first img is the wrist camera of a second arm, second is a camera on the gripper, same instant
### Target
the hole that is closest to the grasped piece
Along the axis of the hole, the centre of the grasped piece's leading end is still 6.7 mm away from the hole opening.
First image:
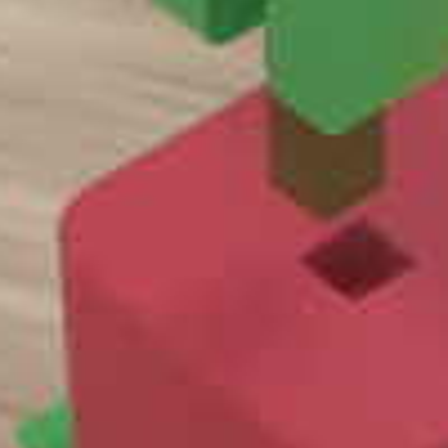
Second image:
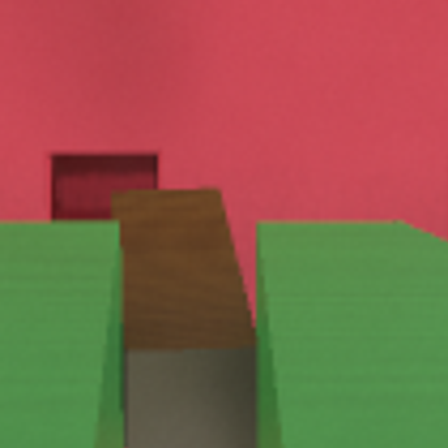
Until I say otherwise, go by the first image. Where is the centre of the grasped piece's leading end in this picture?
(327, 185)

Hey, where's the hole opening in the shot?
(357, 259)

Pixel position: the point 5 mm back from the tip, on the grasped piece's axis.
(326, 144)

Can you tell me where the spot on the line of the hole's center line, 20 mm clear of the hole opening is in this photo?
(363, 100)

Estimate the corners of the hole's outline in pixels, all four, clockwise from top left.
(297, 257), (360, 219), (417, 261), (353, 300)

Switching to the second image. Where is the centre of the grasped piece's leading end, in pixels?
(165, 240)

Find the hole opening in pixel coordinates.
(104, 205)

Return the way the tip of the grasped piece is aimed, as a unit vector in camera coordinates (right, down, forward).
[-0.08, -0.28, 0.96]

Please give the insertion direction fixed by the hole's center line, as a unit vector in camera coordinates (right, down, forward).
[-0.04, -0.29, 0.96]

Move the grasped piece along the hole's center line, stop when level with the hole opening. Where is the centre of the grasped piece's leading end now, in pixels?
(163, 203)

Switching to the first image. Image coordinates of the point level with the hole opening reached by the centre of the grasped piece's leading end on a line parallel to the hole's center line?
(326, 236)

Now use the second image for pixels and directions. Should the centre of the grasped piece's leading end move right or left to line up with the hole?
left

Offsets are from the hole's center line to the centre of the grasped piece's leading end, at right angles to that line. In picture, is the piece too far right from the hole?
Yes

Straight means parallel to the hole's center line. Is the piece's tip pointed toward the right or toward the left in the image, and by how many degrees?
Toward the left, 3°

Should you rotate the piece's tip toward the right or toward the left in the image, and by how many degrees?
Toward the right, 3°
